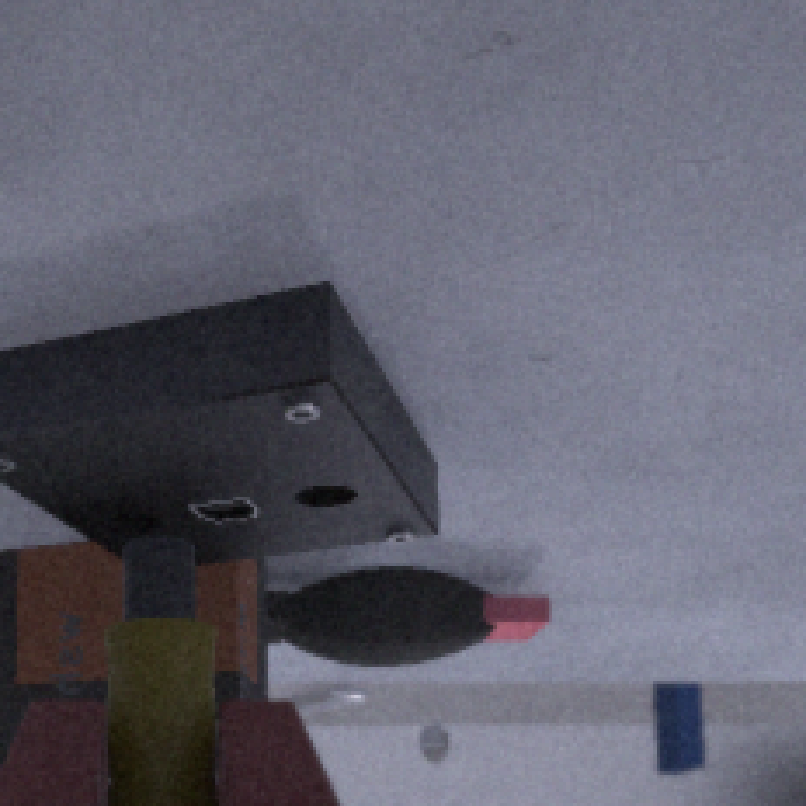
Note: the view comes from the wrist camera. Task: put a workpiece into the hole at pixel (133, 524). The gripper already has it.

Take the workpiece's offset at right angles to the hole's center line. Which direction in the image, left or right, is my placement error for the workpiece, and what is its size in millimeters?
Right, 4 mm

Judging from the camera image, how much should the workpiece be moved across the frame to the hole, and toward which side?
4 mm toward the left

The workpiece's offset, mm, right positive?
4 mm

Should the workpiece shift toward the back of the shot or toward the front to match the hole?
Toward the back

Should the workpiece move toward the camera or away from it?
away
